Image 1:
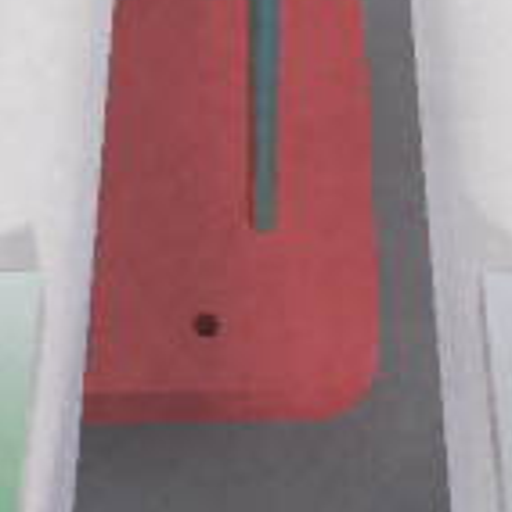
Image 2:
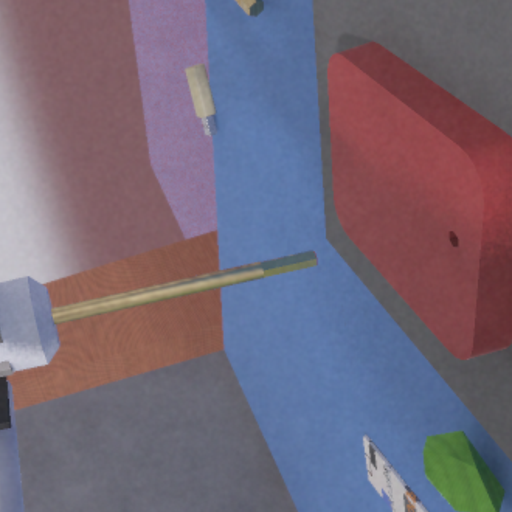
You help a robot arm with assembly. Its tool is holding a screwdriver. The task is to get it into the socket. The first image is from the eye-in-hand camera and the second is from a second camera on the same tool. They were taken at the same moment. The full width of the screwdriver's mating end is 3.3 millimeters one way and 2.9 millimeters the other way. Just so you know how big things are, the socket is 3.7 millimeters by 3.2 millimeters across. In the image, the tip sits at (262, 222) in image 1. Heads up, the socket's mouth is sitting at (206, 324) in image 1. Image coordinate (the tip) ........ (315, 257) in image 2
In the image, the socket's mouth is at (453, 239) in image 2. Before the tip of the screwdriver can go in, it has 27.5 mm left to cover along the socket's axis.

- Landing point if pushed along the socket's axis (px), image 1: (270, 343)

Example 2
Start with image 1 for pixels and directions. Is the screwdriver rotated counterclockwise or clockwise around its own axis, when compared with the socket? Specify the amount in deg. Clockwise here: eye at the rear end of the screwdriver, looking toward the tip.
Unclear from this view: somewhere between 19 deg clockwise and 11 deg counterclockwise. A closer look or another angle would help.
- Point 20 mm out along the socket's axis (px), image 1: (196, 238)
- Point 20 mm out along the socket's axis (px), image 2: (349, 270)
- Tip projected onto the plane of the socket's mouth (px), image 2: (463, 212)

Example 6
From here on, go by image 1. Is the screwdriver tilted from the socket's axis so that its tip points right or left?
Left

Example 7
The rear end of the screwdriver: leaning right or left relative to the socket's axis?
Right

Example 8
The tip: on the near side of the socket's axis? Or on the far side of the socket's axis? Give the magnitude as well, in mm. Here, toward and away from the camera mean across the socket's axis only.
Near side, 3.3 mm

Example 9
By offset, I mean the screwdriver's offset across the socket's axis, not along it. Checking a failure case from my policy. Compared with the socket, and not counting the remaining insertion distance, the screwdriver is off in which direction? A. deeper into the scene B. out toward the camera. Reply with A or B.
B
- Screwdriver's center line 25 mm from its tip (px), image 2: (182, 287)

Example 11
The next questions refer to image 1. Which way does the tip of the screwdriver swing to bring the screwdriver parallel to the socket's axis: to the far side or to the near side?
Far side

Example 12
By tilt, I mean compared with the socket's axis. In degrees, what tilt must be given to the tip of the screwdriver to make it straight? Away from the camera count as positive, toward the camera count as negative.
+4°

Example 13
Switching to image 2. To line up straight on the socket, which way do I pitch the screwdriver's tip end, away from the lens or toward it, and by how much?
Away from the lens, 2°

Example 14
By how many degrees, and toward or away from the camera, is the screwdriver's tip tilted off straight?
2 degrees, toward the camera.
